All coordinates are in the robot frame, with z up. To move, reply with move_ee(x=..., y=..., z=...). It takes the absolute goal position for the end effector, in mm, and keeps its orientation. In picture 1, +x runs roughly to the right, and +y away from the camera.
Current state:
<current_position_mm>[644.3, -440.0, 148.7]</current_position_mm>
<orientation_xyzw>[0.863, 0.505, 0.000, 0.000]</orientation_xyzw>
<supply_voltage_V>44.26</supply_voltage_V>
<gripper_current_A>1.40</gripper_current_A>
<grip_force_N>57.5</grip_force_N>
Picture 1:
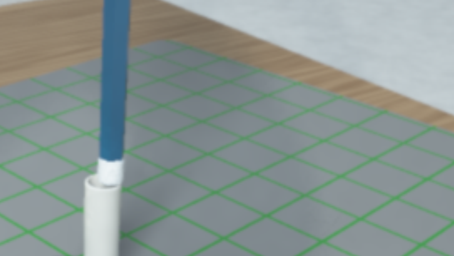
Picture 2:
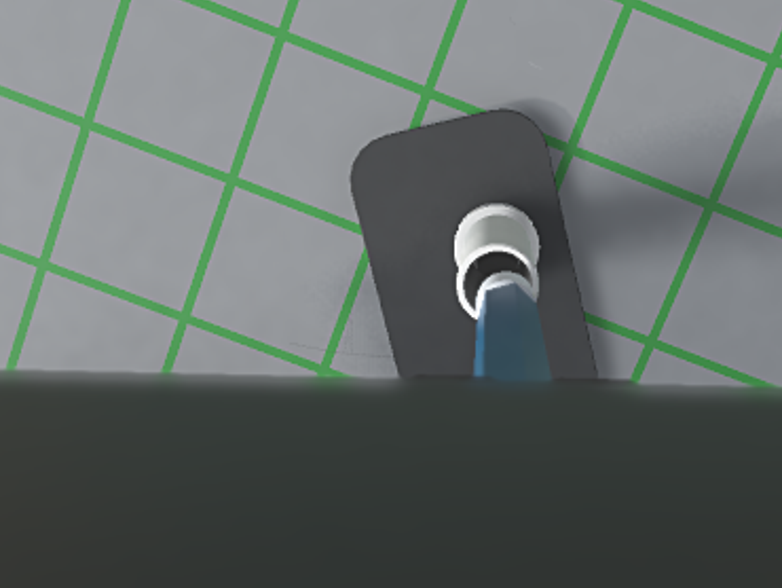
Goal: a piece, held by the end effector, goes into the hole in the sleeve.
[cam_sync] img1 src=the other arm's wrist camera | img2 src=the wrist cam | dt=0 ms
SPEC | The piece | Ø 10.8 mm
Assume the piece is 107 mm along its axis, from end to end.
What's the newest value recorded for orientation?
[0.863, 0.505, 0.000, 0.000]
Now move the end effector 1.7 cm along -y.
move_ee(x=644.3, y=-457.0, z=148.7)
